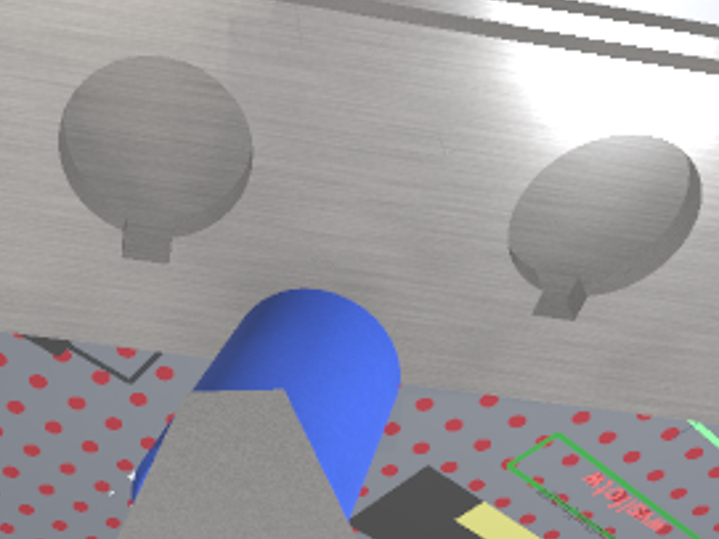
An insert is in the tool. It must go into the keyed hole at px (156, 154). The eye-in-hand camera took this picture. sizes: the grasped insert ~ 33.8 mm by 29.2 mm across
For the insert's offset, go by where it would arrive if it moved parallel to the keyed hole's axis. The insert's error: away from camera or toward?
Away from the camera.

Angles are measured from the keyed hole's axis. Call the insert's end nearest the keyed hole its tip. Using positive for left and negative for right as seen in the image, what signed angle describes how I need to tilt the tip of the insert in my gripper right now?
19°

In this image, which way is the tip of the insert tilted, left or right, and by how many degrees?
Right, 19 degrees

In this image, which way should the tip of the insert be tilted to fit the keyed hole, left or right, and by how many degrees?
Left, 19 degrees

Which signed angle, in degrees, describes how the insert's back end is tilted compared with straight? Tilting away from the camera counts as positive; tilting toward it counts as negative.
-9°

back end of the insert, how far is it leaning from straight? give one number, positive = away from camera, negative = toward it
-9°

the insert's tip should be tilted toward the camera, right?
yes

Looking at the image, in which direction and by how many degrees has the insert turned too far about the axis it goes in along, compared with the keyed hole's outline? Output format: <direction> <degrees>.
counterclockwise 10

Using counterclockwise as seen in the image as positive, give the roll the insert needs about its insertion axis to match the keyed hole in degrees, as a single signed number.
-10

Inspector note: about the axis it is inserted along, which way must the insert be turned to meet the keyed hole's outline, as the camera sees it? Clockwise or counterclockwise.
clockwise

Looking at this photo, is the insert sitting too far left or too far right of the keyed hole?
It's sitting too far right.

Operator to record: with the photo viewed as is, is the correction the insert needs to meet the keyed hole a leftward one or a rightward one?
Leftward

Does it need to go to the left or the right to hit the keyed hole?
left
